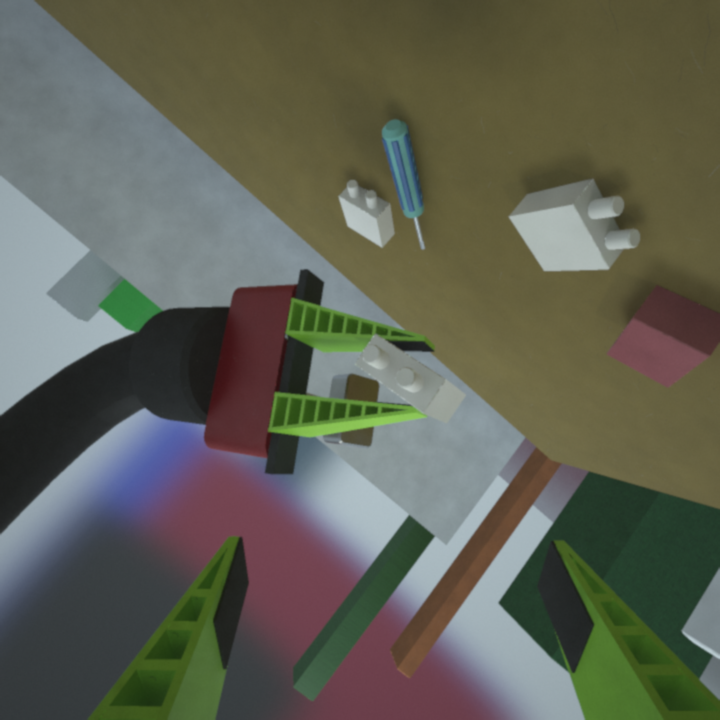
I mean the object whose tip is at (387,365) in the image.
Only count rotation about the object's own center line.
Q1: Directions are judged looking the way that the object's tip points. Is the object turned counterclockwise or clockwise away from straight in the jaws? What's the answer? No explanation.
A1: counterclockwise
